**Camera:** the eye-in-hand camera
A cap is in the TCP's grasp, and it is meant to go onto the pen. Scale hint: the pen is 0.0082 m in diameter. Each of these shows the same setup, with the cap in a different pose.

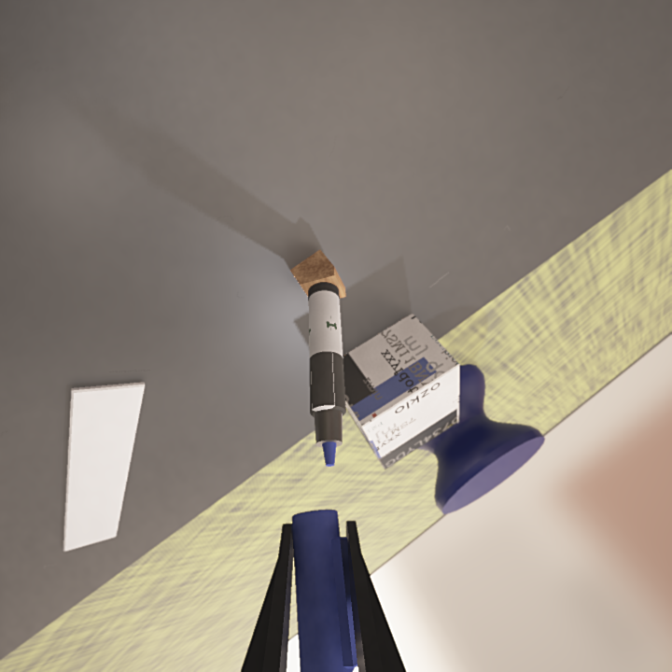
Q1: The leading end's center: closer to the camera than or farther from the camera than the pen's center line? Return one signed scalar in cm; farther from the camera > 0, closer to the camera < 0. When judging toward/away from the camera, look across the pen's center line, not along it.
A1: 0.02

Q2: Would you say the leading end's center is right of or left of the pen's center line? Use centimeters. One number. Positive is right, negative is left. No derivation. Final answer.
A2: -0.44

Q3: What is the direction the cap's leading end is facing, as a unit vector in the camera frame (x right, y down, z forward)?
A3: [-0.11, -0.86, 0.51]

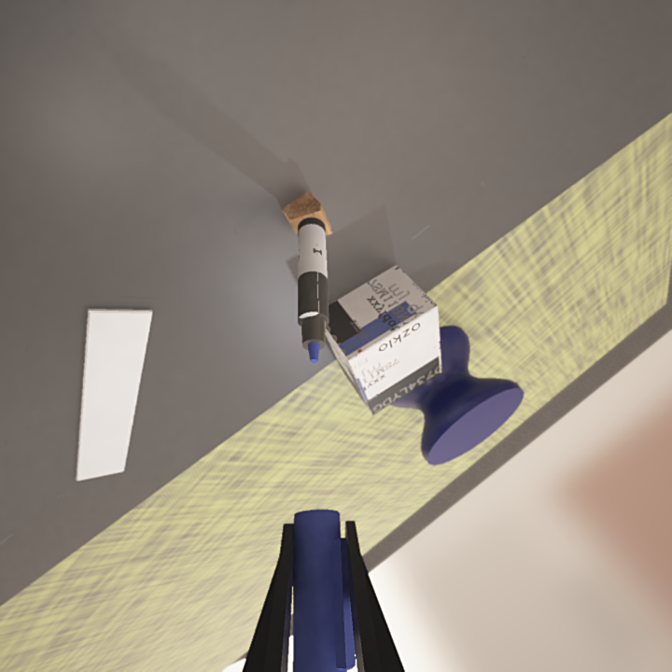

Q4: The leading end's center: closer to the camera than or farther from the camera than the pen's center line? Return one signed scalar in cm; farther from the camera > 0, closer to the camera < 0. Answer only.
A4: 0.00

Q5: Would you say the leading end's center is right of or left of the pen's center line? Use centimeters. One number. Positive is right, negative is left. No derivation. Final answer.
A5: 0.00

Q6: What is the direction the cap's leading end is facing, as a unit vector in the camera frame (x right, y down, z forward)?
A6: [-0.05, -0.84, 0.53]

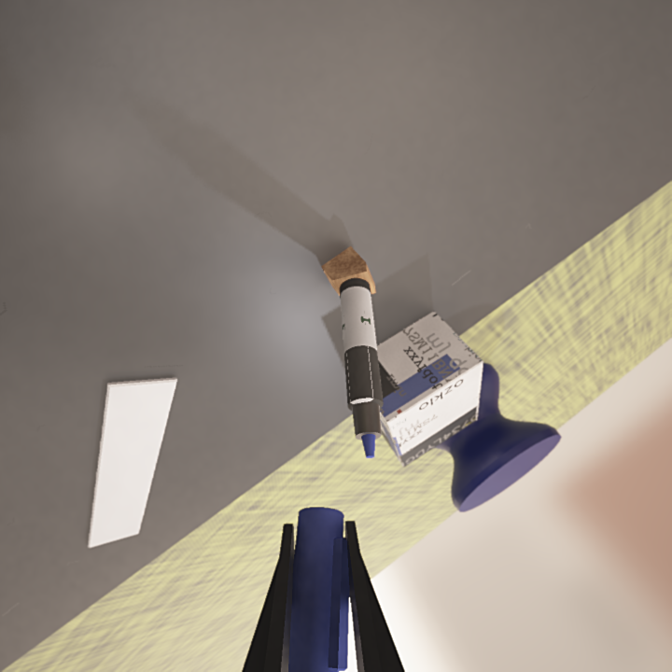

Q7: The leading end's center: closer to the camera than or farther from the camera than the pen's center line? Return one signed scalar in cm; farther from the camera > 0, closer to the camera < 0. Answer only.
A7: 0.00

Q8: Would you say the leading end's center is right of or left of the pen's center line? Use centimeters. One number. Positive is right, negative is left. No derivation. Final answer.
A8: -1.38

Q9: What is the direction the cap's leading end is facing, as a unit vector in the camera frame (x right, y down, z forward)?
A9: [0.05, -0.79, 0.61]

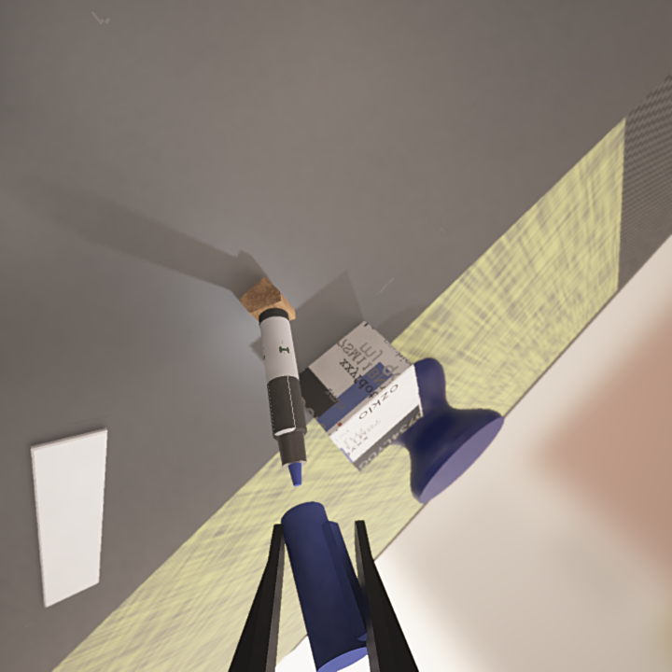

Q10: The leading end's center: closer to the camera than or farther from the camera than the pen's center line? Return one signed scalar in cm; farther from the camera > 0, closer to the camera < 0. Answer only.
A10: -0.78

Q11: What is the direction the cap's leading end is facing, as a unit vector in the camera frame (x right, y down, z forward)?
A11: [-0.33, -0.60, 0.73]

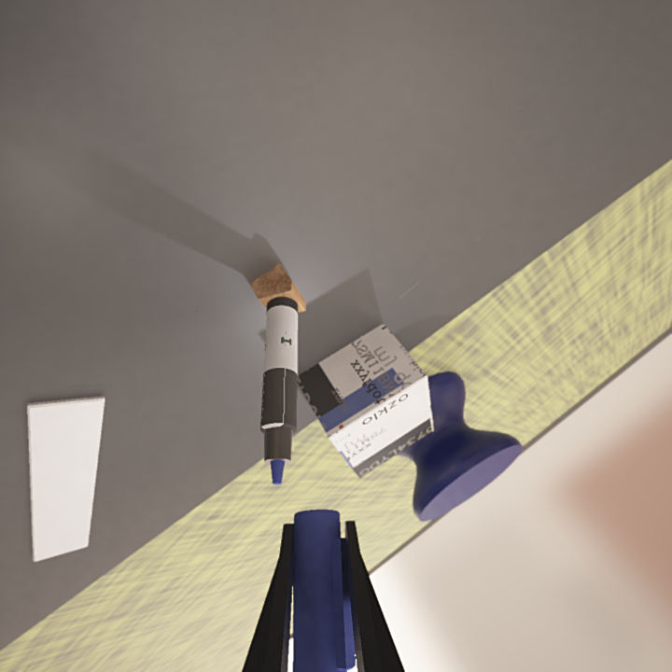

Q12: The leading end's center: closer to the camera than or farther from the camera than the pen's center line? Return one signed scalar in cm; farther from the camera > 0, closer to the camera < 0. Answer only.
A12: -0.34

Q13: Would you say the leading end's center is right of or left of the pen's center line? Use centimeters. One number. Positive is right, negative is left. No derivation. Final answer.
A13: 1.05

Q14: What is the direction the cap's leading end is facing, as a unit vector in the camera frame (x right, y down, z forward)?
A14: [-0.05, -0.84, 0.53]

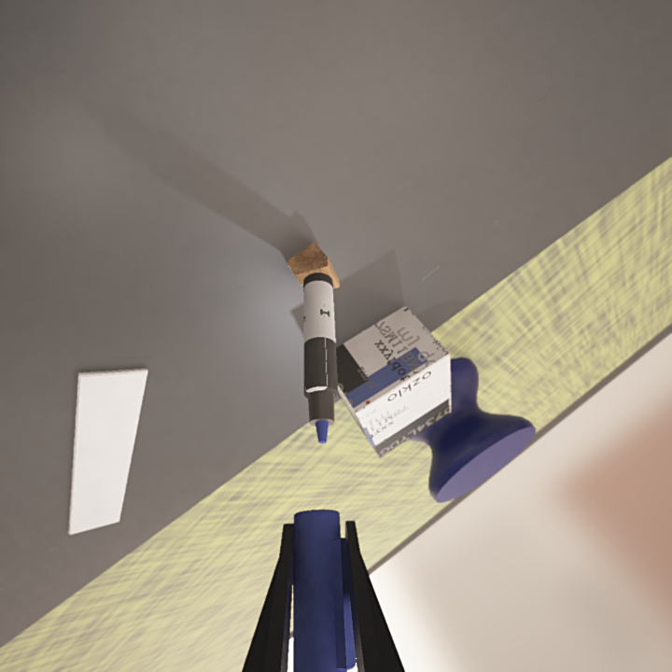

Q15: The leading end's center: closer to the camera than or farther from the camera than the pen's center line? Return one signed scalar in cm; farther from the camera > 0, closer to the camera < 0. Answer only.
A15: -0.35

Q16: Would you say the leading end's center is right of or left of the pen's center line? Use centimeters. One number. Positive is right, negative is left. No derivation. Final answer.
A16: -0.20

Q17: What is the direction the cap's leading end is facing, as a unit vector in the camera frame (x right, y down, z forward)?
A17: [-0.05, -0.85, 0.53]
